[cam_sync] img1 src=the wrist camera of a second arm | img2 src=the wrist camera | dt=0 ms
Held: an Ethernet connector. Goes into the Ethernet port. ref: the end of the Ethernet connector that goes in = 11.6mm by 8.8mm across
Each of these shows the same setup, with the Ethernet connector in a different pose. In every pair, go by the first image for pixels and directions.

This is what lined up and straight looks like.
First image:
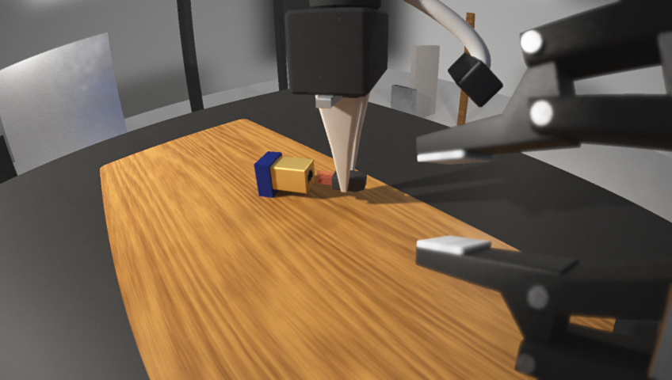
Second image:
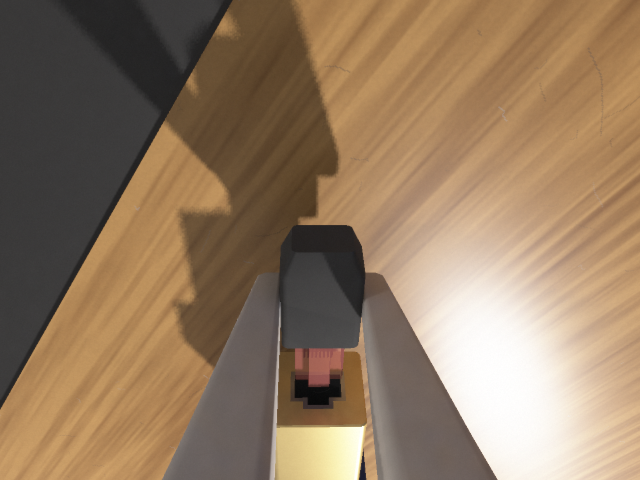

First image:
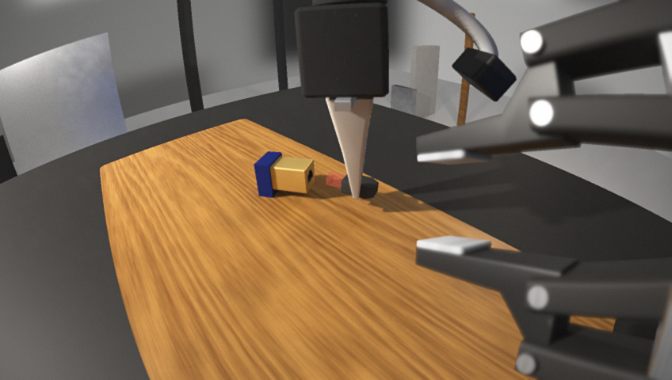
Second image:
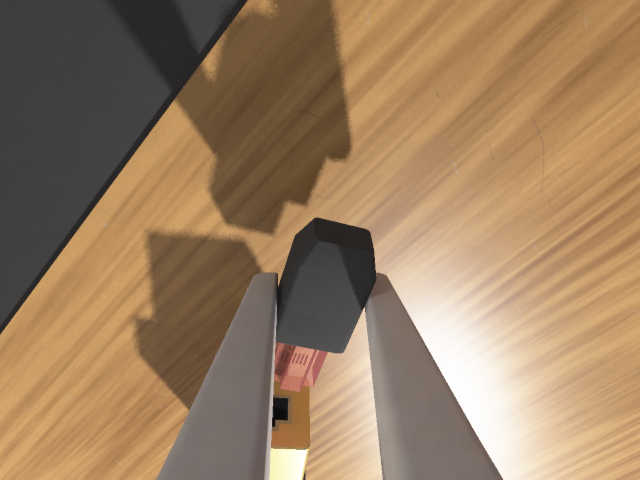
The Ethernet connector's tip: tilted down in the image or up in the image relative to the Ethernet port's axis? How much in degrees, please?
8° up
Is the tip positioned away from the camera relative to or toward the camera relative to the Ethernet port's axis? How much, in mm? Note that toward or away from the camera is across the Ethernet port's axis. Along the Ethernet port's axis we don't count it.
6 mm toward
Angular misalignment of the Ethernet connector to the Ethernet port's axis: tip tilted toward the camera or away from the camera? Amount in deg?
7° away
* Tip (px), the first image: [328, 177]
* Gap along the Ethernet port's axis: 19 mm

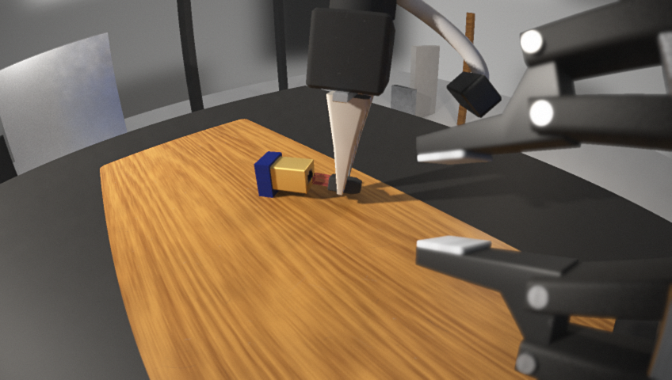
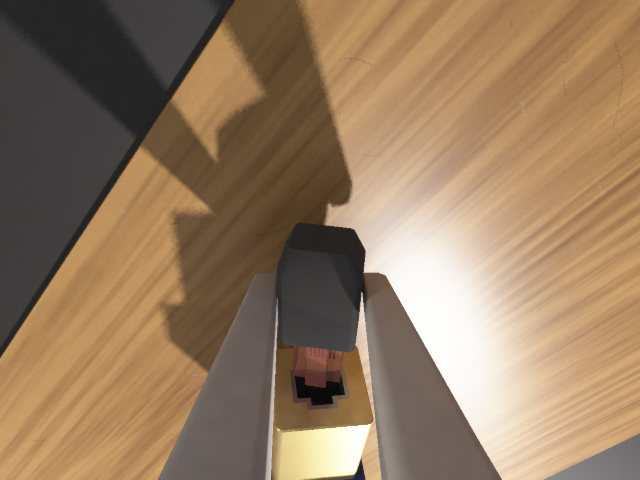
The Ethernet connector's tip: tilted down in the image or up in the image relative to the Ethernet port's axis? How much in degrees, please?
3° up
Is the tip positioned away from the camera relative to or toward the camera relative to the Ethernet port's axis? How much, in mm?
1 mm away
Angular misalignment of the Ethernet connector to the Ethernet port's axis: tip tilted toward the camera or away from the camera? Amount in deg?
5° toward
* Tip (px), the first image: [313, 178]
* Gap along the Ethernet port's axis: 3 mm

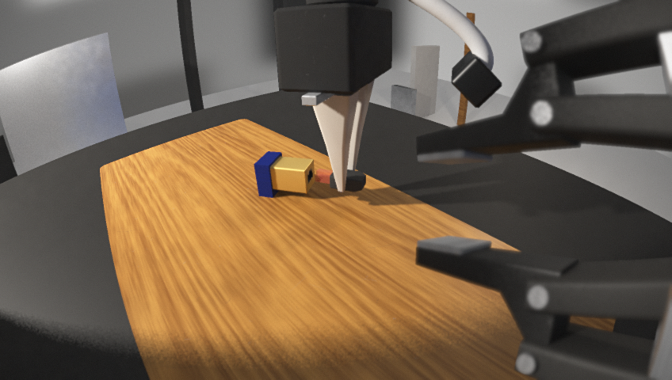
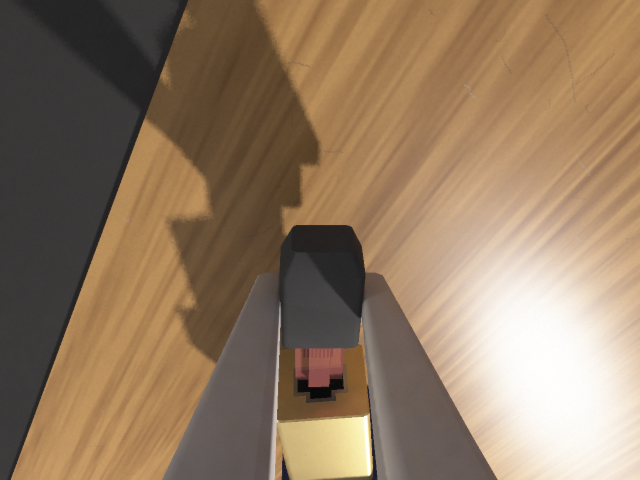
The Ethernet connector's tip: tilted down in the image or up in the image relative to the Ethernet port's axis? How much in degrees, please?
3° up
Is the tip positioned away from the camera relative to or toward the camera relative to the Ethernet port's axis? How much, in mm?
1 mm toward
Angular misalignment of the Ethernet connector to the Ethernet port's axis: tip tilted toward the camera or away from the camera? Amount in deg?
6° away
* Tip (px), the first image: [317, 175]
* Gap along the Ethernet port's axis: 7 mm

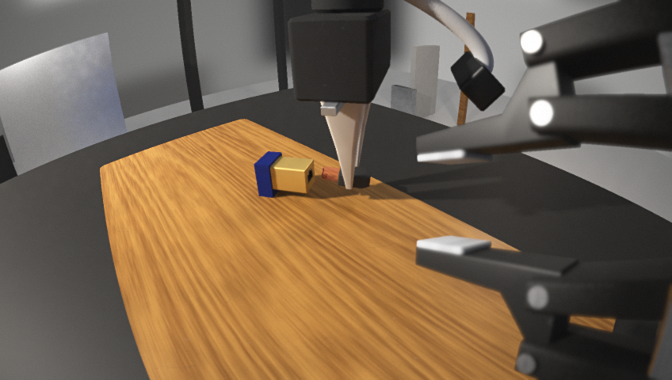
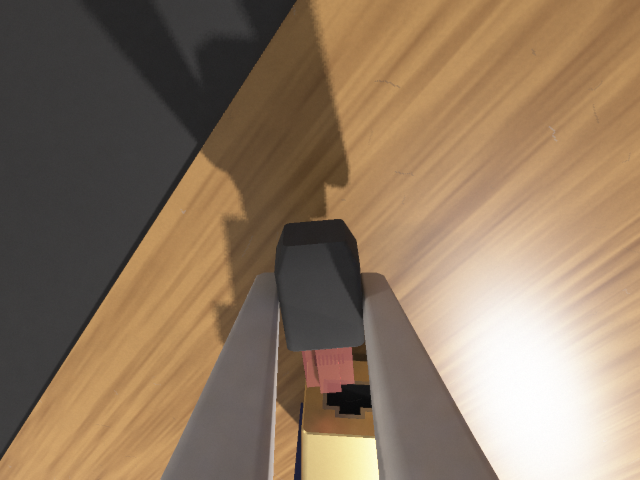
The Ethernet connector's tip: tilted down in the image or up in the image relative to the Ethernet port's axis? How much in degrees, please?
1° up
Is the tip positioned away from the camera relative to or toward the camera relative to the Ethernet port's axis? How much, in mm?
4 mm away
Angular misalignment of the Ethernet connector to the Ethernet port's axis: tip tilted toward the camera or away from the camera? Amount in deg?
8° toward
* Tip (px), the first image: [322, 172]
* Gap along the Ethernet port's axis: 10 mm
